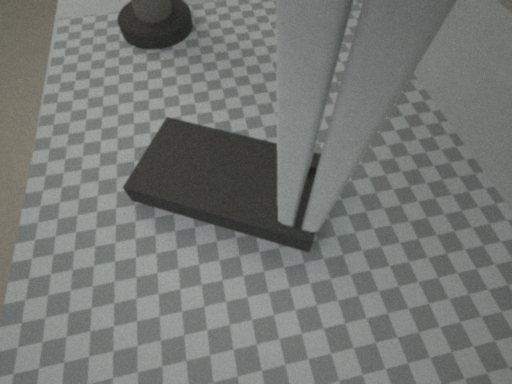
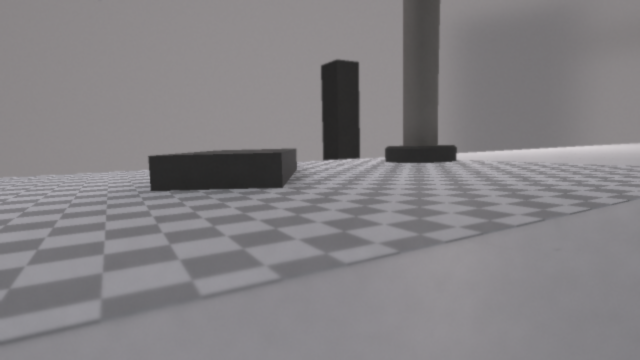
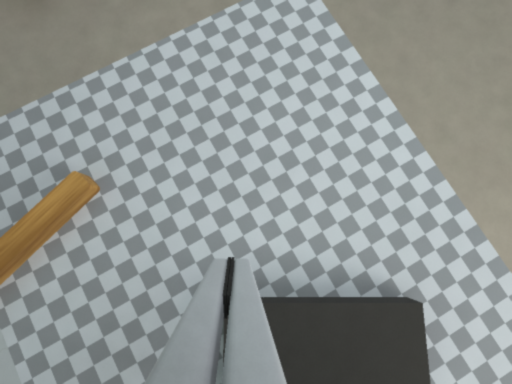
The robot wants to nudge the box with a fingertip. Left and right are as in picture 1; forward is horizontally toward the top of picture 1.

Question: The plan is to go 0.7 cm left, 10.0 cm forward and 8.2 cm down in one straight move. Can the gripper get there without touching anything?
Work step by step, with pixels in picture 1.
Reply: Path of the gripper's tip: (298, 222) to (268, 151)
Height above the table: 12.4 cm to 4.2 cm
Nothing is in the way.
Answer: Yes
